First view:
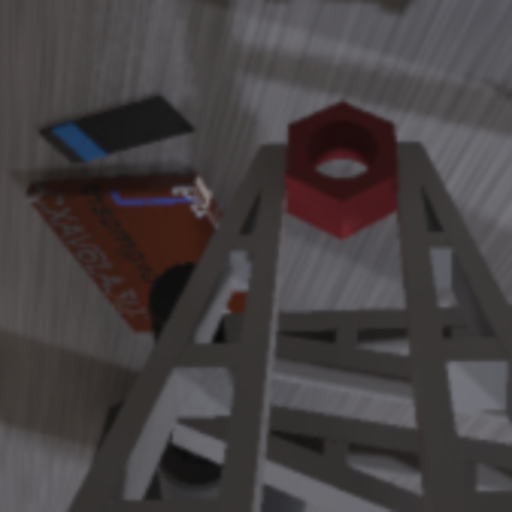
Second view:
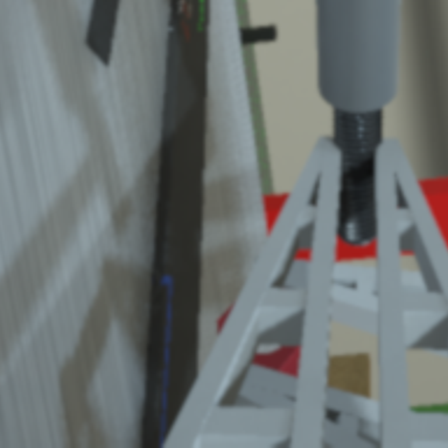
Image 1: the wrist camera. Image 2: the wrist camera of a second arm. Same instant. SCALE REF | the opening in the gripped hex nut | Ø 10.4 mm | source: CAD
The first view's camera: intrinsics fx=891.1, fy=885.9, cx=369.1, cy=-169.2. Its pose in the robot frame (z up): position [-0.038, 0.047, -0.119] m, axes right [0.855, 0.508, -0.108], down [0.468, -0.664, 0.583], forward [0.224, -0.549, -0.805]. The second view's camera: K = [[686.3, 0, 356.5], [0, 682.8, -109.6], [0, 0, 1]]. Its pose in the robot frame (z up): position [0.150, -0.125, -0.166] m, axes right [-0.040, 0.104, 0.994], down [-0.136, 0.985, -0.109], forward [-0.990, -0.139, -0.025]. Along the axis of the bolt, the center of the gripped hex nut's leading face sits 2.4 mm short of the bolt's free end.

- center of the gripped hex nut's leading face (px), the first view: [341, 187]
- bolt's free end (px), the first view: [183, 292]
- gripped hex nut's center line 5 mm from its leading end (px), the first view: [341, 164]
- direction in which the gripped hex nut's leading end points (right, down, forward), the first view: [-0.02, 0.87, 0.49]
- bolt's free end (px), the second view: [357, 227]
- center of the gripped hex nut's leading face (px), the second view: [264, 325]
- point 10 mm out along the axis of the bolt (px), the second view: [357, 261]
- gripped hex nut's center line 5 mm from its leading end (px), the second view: [265, 343]
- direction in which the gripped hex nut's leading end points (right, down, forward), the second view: [0.01, -0.93, -0.38]
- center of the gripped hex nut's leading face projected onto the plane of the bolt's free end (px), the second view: [263, 316]
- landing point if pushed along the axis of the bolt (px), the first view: [341, 197]
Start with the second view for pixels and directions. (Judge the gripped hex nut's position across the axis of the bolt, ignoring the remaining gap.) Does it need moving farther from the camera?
Yes.
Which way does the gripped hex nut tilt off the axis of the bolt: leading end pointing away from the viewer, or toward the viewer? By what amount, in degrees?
0 degrees
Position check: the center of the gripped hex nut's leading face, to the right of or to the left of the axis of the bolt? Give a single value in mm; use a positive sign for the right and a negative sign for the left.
-19
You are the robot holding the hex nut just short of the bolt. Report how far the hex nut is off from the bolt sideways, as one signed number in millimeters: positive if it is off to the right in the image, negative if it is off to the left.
-19 mm
